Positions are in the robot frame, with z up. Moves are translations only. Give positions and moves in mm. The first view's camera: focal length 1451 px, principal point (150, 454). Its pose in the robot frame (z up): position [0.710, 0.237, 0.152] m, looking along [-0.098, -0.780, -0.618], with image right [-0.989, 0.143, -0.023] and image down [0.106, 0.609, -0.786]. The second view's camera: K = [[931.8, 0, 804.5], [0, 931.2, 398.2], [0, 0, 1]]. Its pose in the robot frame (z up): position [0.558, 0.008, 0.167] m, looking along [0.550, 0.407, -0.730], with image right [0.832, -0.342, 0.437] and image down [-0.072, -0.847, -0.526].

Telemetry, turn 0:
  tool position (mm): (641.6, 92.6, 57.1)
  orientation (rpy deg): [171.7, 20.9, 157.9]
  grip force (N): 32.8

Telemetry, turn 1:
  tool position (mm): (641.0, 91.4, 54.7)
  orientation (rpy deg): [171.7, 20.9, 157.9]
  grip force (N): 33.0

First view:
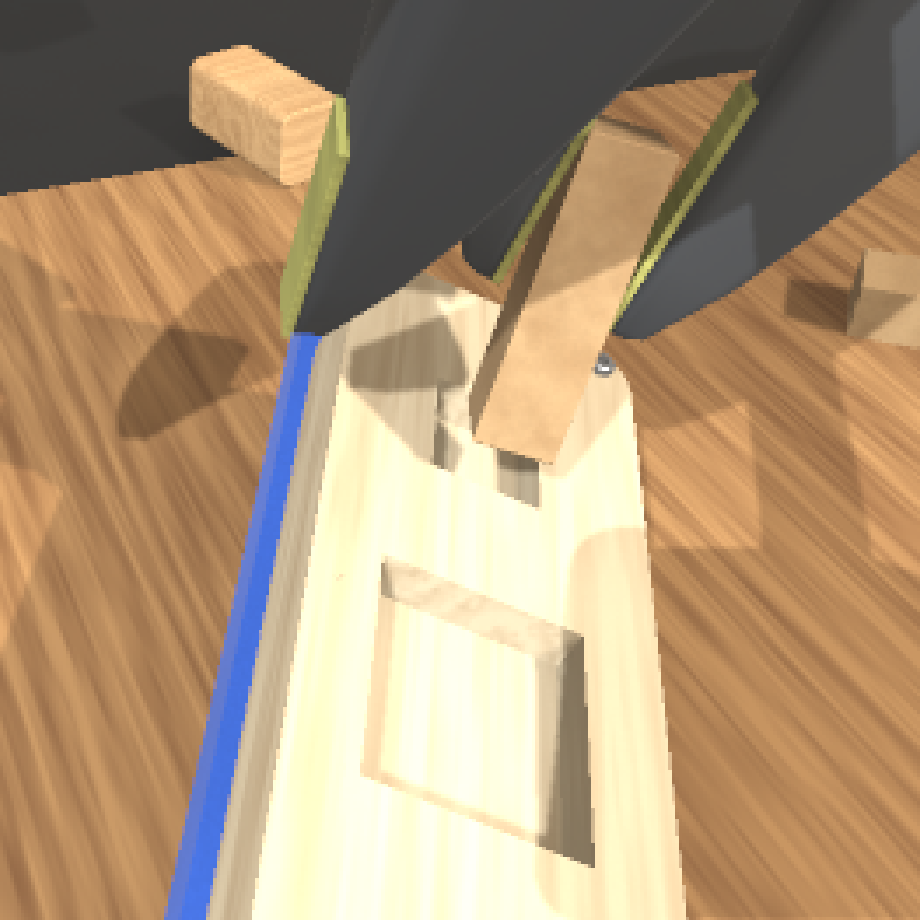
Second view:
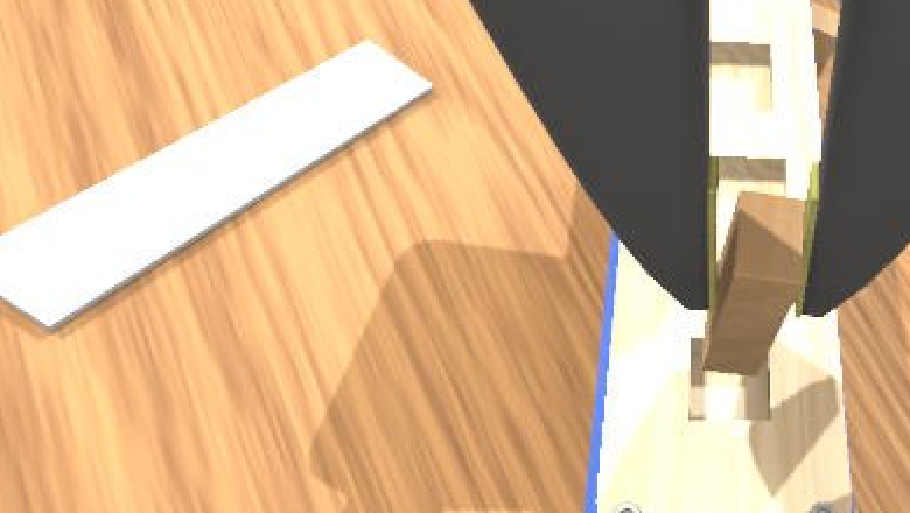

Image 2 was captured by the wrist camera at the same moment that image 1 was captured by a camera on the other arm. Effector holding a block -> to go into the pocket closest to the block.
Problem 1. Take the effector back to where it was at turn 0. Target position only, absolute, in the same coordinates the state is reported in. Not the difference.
(641.6, 92.6, 57.1)
